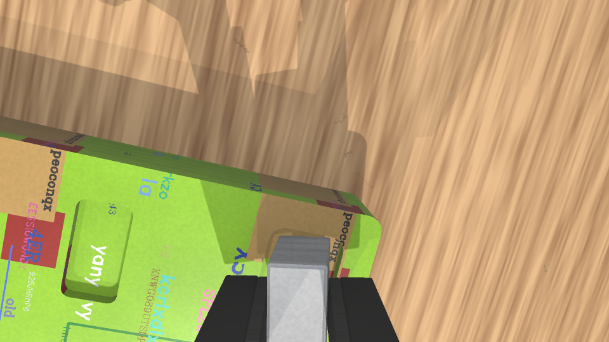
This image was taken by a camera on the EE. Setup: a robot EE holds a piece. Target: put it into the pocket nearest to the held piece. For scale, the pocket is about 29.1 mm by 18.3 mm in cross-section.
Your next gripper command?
Swing the piece's back end 10° right and 6° to the far side, pivoting on its leading end. Turn it 13° clockwise, as seen from its back end. Move the piece 2.4 mm left and 2.4 mm to the far side. Then guide it straight in.
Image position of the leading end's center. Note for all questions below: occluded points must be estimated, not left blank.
(303, 282)
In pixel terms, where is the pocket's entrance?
(295, 289)
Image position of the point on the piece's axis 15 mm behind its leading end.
(298, 308)
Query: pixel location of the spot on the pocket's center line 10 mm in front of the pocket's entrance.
(300, 308)
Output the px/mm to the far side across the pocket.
3.8
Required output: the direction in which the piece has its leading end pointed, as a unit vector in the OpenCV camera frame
[0.07, -0.17, 0.98]
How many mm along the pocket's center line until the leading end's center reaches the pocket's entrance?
2.8 mm
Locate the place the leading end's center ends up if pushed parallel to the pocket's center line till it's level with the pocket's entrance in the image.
(302, 277)
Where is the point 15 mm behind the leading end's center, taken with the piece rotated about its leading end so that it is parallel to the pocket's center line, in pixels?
(313, 311)
